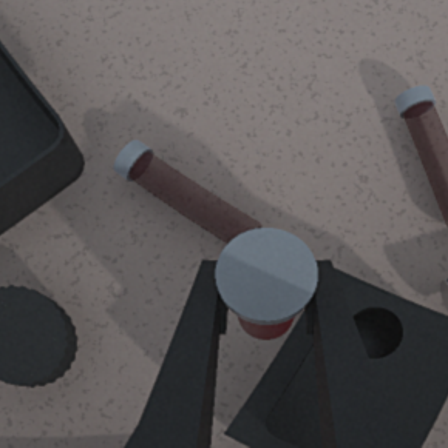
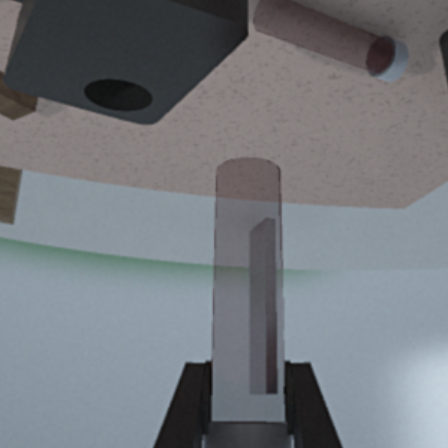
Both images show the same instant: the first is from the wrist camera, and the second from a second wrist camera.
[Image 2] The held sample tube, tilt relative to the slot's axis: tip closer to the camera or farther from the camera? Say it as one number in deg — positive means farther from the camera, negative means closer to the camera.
1.3

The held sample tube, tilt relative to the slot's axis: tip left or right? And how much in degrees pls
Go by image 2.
right, 0.2°

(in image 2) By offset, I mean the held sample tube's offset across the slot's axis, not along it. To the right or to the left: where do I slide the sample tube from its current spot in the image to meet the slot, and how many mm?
To the left, 40.2 mm

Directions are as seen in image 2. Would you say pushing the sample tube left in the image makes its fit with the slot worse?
No

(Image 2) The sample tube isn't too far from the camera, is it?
Yes, it is.

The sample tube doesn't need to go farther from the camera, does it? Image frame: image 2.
No, it doesn't.
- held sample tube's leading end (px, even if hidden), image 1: [266, 315]
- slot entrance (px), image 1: [374, 332]
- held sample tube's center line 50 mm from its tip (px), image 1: [266, 294]
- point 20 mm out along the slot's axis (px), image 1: [383, 326]
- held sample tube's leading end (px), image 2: [248, 168]
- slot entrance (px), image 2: [118, 95]
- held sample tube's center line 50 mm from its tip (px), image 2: [248, 337]
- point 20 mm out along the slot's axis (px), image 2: [110, 156]
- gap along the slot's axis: 0.0205 m
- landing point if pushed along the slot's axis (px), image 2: [248, 106]
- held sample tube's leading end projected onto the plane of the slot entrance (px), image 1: [266, 322]
